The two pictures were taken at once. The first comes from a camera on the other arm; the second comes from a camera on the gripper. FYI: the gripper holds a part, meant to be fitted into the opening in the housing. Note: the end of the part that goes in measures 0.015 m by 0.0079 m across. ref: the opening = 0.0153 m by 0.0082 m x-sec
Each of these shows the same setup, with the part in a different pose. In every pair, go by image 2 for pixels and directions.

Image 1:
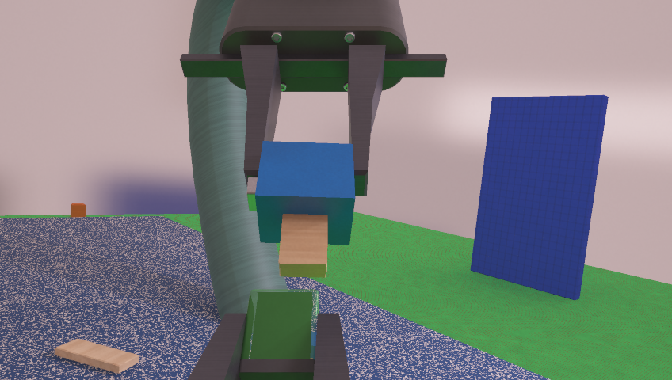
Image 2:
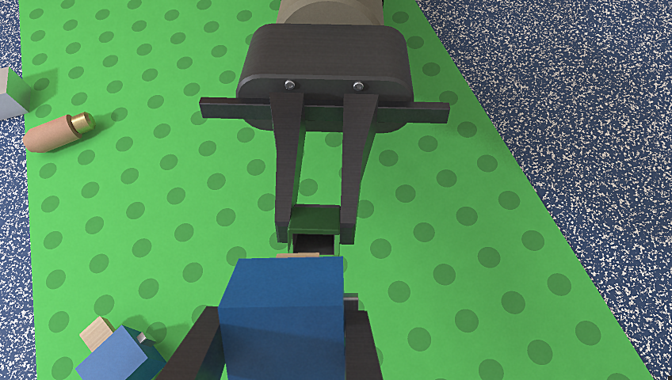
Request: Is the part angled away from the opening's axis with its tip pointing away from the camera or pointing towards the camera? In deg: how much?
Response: Away, 1°
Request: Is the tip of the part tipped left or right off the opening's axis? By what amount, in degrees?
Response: 0°
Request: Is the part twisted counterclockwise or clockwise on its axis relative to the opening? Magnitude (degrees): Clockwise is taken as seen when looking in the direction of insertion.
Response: Counterclockwise, 3°
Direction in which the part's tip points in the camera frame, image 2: [0.02, -0.35, 0.94]

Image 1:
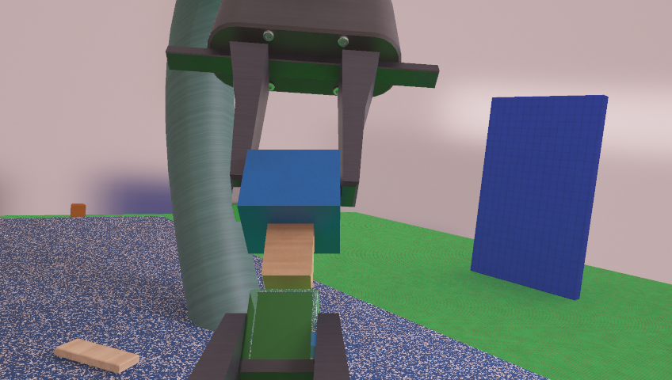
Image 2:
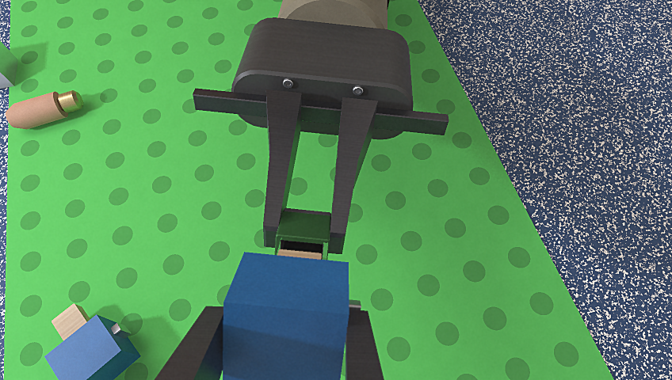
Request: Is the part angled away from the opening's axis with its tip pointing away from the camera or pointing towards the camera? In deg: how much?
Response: 0°
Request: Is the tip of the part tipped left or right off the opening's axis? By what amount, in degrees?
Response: 0°
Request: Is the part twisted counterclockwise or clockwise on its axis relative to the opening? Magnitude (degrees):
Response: 0°
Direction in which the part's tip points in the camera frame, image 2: [0.02, -0.37, 0.93]

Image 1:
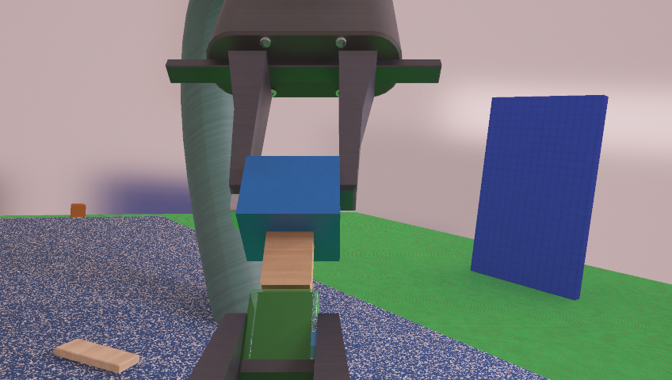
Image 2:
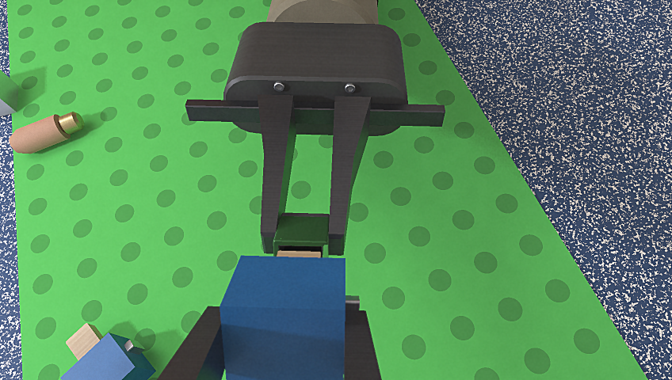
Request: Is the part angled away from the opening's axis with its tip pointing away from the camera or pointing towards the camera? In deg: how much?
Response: 0°
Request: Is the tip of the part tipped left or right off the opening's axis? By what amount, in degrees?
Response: 0°
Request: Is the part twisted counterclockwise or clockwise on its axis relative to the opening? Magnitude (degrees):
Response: 0°
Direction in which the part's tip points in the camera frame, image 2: [0.02, -0.37, 0.93]

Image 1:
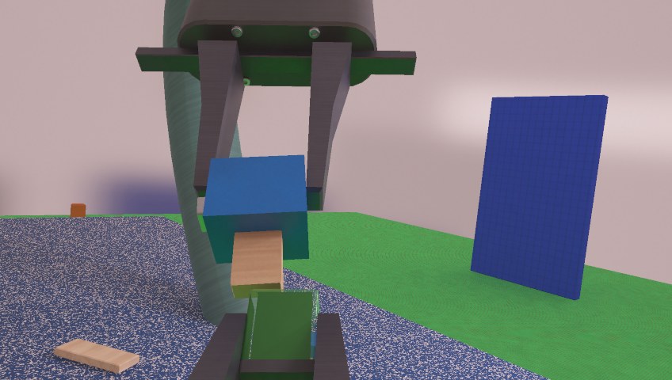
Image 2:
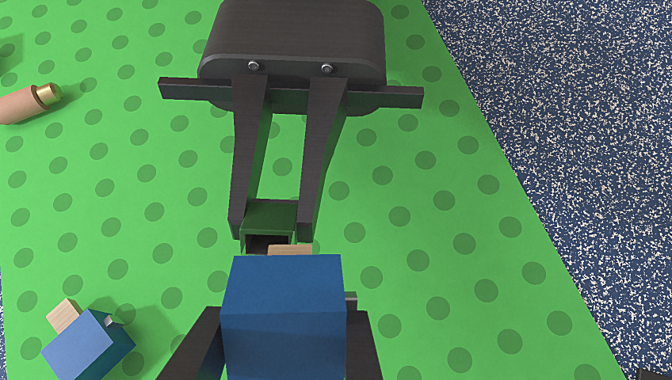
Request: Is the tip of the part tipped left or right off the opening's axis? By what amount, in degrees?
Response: Left, 4°
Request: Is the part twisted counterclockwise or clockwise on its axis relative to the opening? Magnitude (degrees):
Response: Counterclockwise, 1°
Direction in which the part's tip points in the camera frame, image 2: [-0.05, -0.44, 0.89]

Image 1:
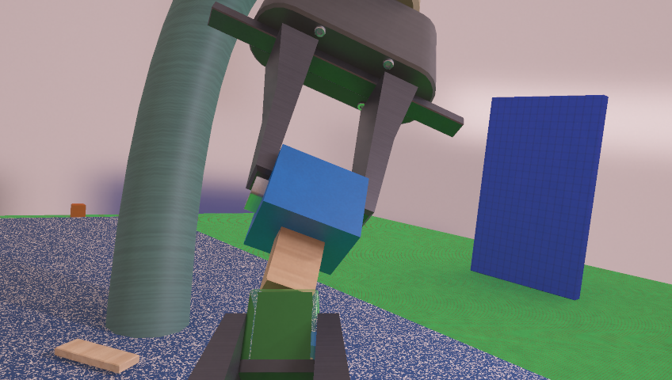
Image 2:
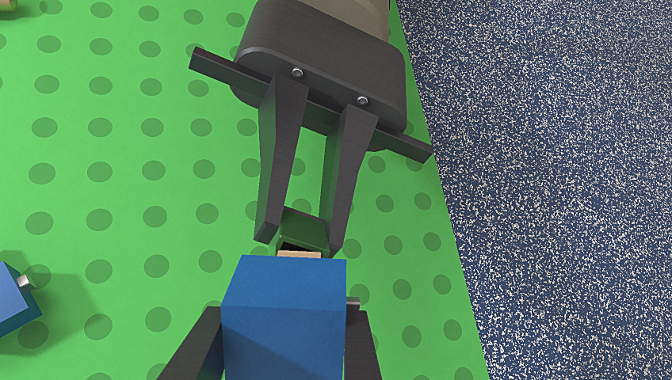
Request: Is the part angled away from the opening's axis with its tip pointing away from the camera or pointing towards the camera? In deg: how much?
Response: Away, 4°
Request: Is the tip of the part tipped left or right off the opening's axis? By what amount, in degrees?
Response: Right, 8°
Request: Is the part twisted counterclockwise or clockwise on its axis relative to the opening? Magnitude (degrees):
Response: Counterclockwise, 22°
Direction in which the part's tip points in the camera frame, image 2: [0.02, -0.37, 0.93]

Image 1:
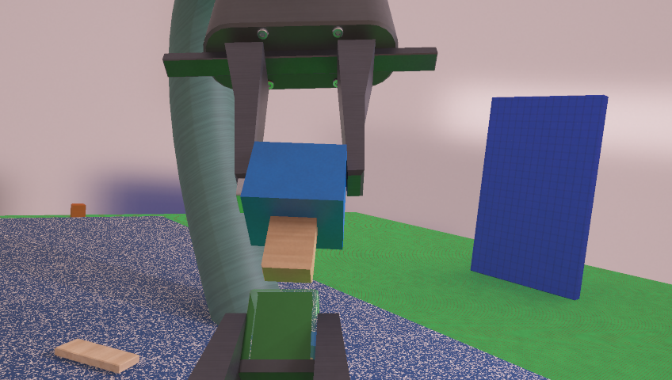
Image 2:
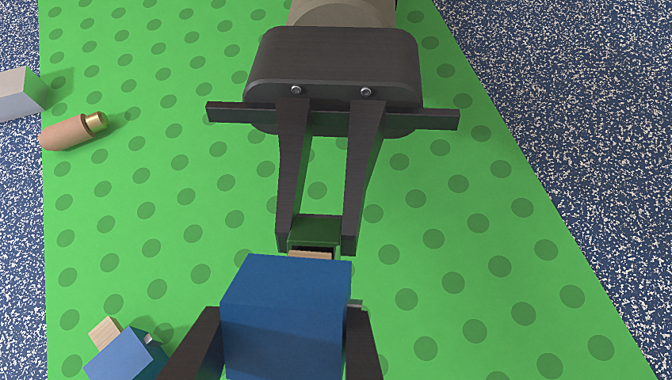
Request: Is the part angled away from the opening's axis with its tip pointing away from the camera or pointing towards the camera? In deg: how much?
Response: Towards, 1°
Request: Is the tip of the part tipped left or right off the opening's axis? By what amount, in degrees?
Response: Right, 3°
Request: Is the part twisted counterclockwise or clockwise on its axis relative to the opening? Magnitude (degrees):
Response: 0°
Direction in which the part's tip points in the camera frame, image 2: [0.12, -0.37, 0.92]
